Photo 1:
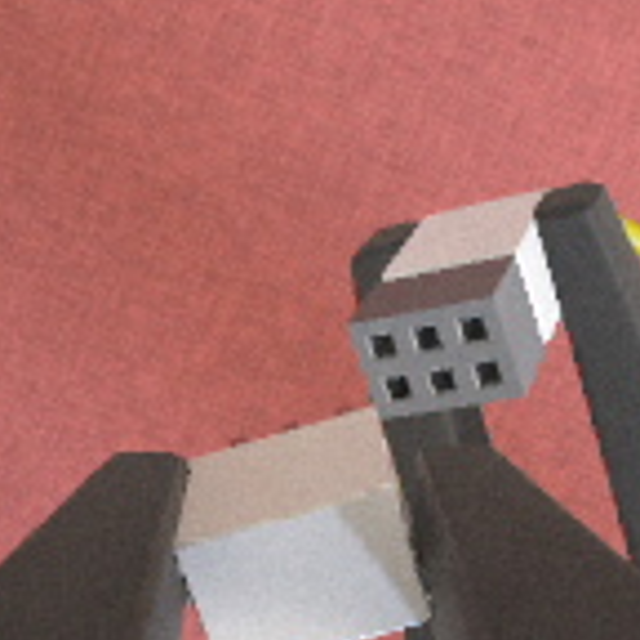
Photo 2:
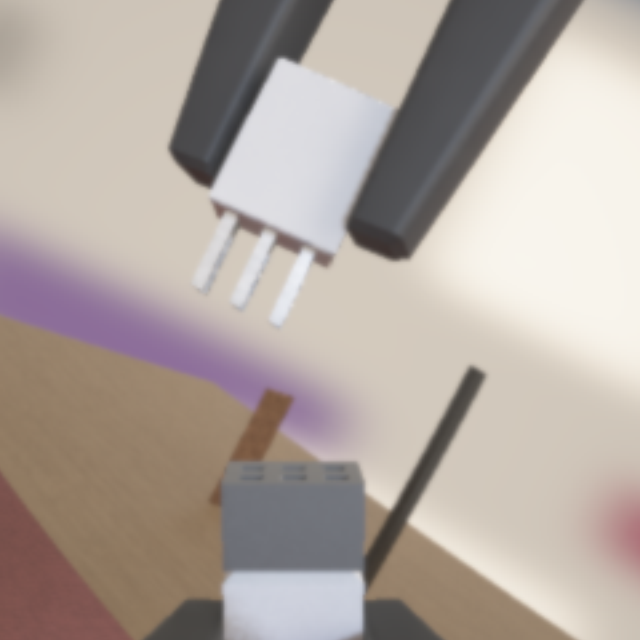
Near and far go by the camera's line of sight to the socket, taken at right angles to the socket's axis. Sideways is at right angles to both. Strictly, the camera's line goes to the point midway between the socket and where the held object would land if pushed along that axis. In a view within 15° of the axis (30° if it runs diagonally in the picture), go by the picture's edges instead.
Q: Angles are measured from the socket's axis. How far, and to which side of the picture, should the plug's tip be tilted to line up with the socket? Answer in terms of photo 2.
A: 25.4° to the right
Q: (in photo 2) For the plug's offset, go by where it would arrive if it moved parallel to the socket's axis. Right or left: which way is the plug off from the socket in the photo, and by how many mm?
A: Left, 6.8 mm
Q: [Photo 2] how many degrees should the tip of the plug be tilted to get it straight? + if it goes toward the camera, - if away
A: -6.3°
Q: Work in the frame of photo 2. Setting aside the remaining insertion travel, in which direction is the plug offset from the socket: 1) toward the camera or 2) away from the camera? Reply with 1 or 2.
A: 2
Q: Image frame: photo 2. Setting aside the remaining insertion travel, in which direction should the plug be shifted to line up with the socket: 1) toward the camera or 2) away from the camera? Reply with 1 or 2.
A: 1
